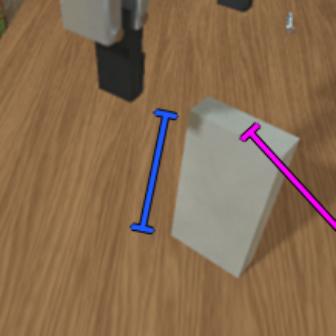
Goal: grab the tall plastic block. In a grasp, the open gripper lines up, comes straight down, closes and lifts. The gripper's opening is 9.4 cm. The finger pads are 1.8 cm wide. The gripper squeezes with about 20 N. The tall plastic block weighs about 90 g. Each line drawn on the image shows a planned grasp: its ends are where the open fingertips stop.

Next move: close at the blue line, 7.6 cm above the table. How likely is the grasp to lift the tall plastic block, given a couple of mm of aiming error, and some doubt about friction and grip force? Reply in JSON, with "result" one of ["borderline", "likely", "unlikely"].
{"result": "unlikely"}
